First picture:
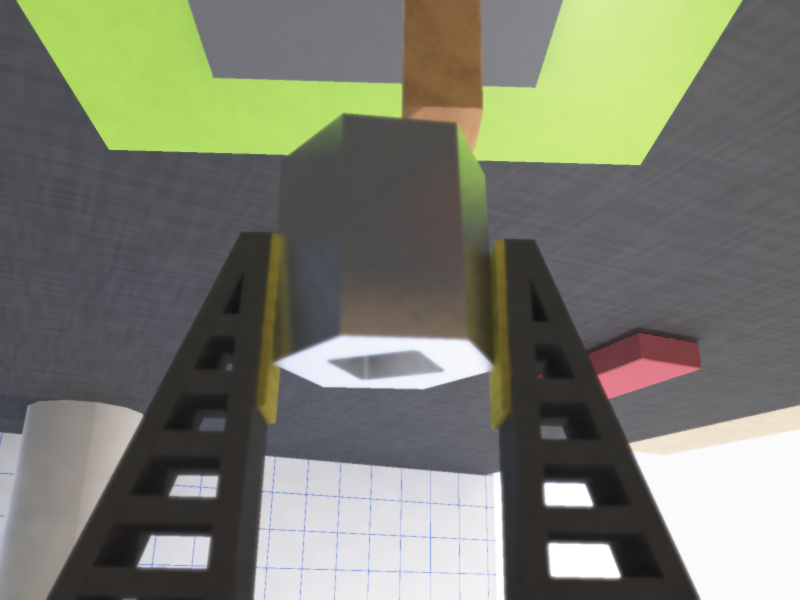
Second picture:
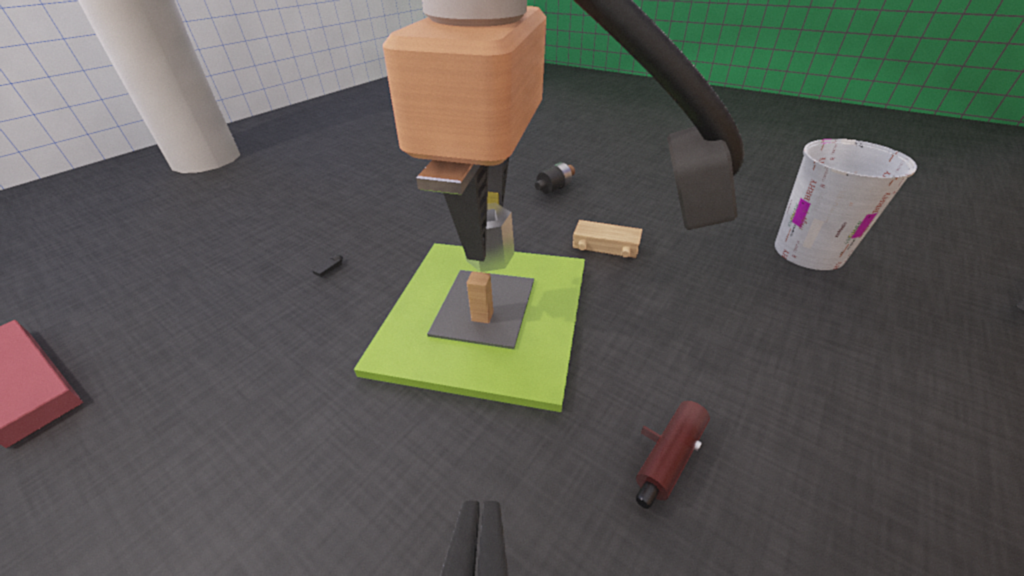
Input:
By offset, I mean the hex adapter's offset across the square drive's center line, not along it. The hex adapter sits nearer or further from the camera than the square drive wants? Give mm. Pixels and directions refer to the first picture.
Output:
Nearer, 6.5 mm.
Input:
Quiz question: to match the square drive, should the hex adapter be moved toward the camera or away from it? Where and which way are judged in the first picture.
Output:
Away from it
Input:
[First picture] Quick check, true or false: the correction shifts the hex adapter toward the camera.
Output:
False
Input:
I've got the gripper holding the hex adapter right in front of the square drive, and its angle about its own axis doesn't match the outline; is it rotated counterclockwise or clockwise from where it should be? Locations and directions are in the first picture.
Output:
It's rotated 21.6° counterclockwise from where it should be.
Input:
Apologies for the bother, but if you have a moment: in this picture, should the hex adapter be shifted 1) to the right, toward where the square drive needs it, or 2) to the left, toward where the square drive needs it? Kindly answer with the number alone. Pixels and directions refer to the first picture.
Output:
1
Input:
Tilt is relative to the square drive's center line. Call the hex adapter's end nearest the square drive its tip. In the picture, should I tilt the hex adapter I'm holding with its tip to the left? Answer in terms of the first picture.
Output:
No
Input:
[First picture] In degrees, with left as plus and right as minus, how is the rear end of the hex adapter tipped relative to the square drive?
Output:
-2.0°
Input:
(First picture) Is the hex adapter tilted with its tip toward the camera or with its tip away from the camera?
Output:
It's tilted 1.7° with its tip toward the camera.
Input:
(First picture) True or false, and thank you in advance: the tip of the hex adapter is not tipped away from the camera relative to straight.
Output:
True
